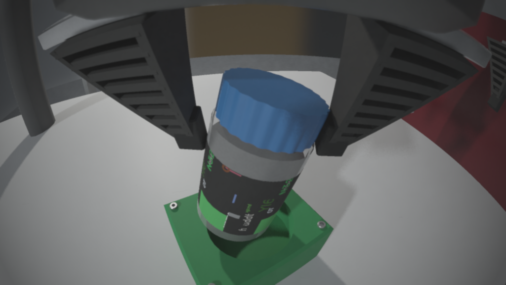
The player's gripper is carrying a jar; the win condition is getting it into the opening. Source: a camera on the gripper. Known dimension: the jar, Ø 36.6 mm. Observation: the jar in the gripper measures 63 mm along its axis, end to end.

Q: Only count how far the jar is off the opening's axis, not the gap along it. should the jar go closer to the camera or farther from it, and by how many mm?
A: closer to the camera, 1 mm

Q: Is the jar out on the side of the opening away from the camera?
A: Yes

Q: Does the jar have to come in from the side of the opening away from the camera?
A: Yes

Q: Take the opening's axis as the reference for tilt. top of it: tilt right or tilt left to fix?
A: left

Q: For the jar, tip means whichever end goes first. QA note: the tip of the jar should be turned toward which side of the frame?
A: Right

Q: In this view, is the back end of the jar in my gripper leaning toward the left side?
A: No

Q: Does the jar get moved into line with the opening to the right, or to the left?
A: right
